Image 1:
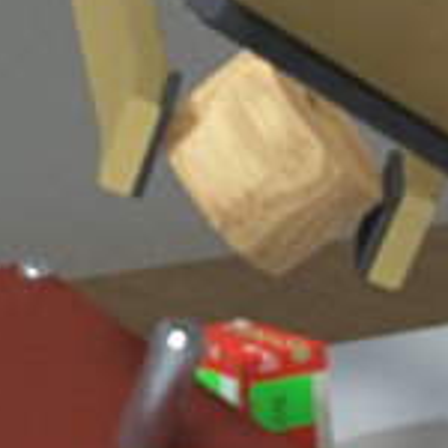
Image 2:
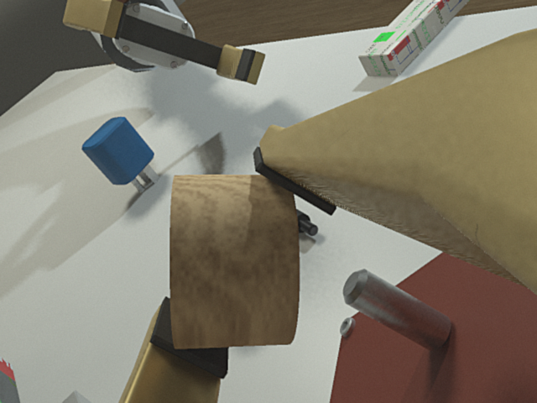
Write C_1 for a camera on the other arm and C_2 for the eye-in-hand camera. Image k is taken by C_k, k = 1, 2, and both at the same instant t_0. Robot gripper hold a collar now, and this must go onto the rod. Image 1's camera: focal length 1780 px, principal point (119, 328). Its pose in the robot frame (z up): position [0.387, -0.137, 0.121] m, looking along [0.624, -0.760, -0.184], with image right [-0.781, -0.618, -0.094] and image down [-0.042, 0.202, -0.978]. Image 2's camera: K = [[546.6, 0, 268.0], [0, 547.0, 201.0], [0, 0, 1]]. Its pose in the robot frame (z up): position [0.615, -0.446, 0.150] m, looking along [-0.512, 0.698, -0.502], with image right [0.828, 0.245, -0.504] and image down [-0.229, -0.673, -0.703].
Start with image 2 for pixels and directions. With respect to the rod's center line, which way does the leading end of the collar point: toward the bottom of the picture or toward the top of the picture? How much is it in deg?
30.3° up
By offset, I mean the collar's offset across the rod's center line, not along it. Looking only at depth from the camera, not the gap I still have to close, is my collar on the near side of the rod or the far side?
It's on the near side.
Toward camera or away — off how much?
12.4 mm toward the camera.
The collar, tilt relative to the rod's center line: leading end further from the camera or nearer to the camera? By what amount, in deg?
5.7° nearer
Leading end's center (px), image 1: (222, 195)
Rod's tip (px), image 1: (186, 327)
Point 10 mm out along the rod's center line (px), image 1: (206, 276)
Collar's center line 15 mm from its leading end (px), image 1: (292, 141)
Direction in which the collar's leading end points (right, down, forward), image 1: [-0.75, 0.57, 0.34]
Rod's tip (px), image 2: (350, 283)
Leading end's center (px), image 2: (286, 258)
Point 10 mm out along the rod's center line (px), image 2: (313, 262)
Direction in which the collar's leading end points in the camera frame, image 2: [0.99, -0.01, 0.10]
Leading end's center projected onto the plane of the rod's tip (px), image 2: (366, 302)
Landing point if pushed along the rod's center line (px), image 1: (185, 291)
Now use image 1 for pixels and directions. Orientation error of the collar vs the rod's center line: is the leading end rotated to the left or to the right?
Left
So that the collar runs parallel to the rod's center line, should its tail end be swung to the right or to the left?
Left
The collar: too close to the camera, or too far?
Too far
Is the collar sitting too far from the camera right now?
Yes
